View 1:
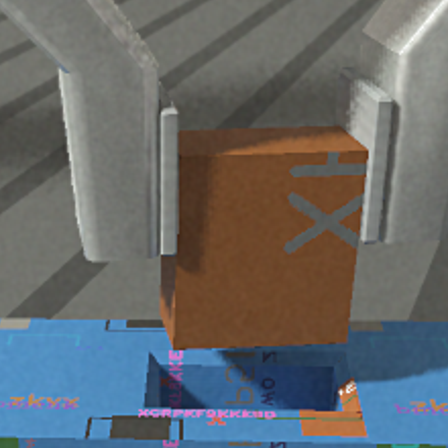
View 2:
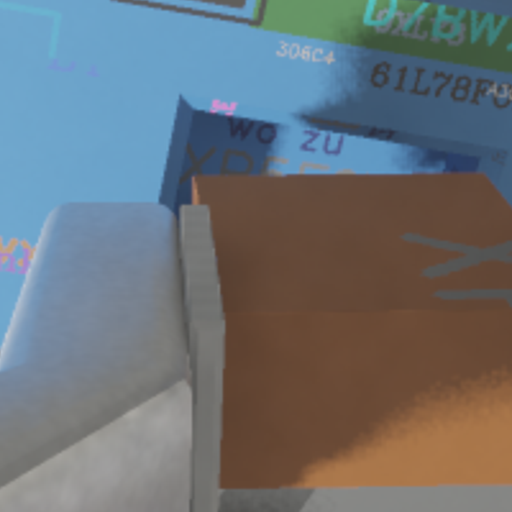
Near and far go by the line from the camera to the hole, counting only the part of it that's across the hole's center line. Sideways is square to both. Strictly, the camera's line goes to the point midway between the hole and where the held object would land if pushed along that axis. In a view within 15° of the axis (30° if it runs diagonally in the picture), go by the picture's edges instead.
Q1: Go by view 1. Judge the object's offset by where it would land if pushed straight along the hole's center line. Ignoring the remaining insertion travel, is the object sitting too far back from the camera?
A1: Yes.

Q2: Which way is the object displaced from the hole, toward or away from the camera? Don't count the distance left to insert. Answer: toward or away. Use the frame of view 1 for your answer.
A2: away

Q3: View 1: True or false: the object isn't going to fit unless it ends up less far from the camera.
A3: True

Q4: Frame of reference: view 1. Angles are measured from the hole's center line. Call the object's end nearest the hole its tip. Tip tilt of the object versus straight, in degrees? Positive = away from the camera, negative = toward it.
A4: -2°

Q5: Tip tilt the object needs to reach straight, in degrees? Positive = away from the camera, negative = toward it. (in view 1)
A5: +2°

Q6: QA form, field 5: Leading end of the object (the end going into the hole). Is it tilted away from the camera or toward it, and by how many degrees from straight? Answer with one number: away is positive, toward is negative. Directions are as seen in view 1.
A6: -2°

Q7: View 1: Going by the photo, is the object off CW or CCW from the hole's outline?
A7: It's off 10° CCW.

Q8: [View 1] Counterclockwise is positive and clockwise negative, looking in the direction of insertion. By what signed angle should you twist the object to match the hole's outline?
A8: -10°
